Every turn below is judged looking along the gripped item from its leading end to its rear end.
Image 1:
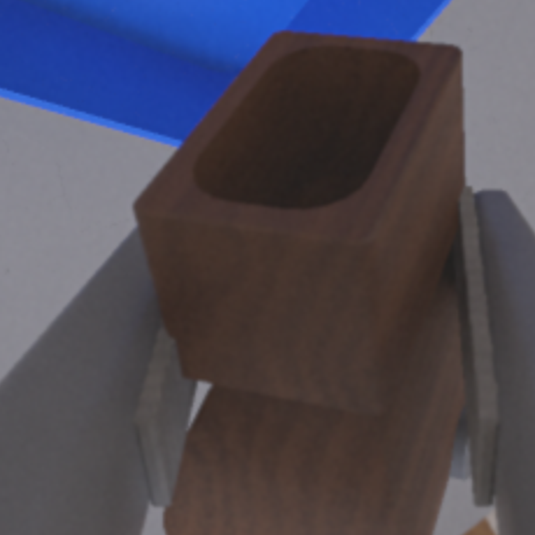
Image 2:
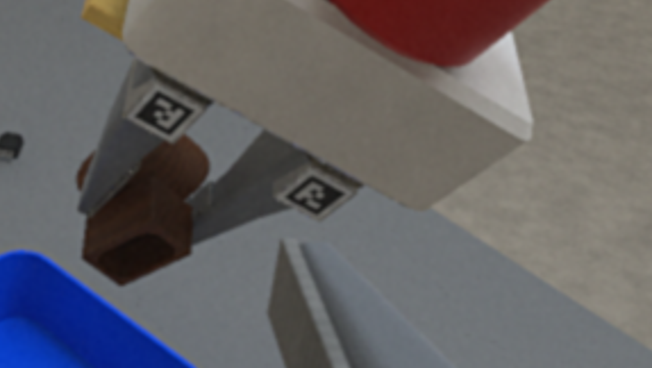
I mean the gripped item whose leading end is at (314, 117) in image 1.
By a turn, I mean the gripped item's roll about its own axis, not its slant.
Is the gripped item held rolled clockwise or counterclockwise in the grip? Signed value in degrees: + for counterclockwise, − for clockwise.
-16
